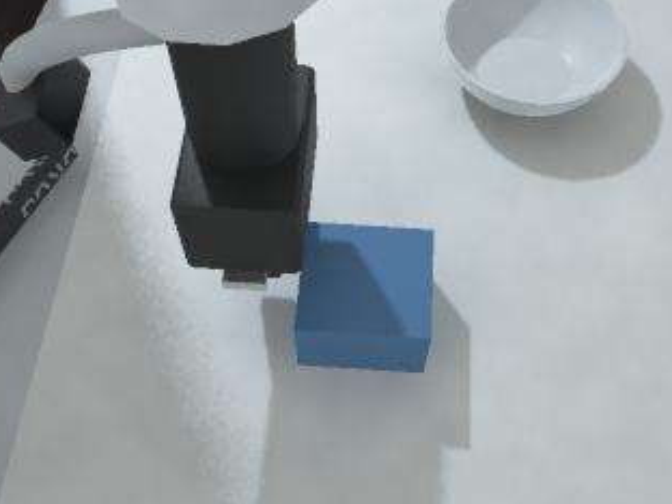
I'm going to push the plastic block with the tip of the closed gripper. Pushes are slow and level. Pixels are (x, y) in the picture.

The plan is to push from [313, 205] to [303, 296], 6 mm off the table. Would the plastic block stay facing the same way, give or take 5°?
No.
